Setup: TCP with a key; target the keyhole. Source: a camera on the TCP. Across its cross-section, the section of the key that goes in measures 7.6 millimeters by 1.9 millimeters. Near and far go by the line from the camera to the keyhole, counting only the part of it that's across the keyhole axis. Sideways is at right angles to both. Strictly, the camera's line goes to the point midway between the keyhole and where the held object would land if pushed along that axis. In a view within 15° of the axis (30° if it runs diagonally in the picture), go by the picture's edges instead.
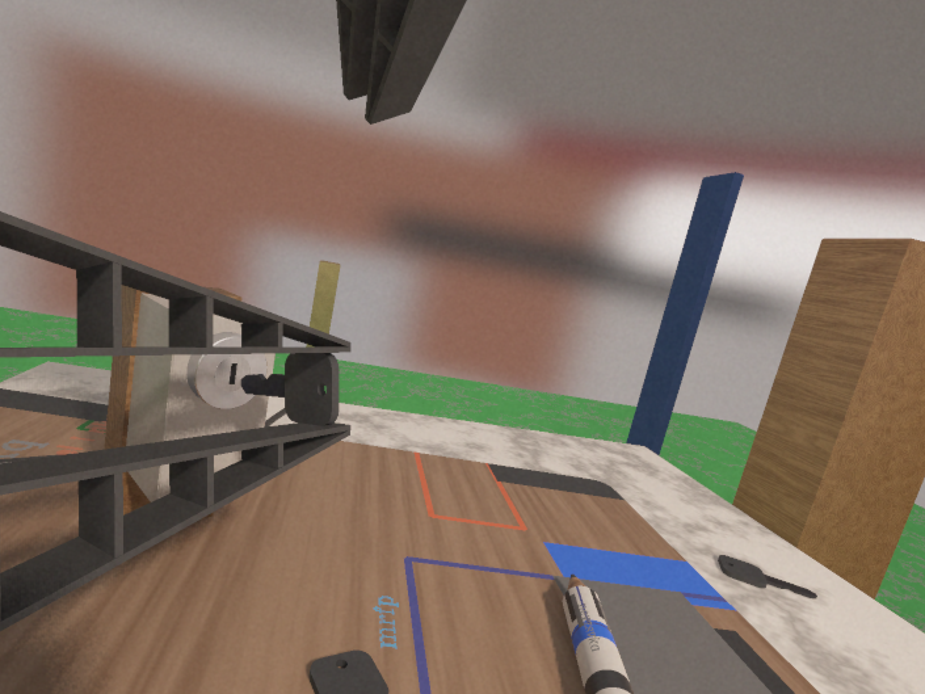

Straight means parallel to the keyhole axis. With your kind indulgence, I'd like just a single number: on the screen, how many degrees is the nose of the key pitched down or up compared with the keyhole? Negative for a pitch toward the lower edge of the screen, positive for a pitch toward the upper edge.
-16°

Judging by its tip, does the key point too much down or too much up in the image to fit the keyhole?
down
